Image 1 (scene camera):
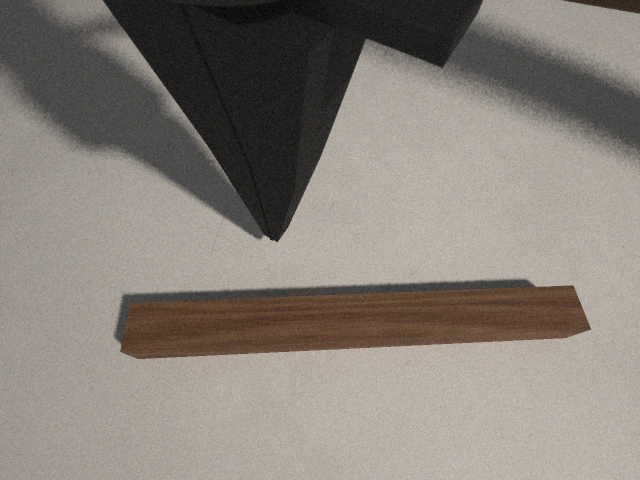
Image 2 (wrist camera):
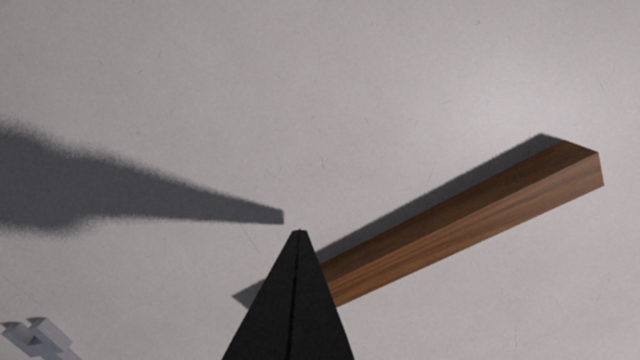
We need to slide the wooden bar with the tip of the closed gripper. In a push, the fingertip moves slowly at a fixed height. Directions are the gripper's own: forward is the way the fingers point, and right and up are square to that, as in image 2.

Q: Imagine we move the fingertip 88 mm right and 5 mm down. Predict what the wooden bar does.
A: It slides, and turns clockwise by about 10° (seen from above).

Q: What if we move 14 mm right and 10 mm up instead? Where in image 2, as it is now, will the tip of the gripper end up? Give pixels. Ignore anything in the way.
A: (325, 220)

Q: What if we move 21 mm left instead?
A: (263, 236)
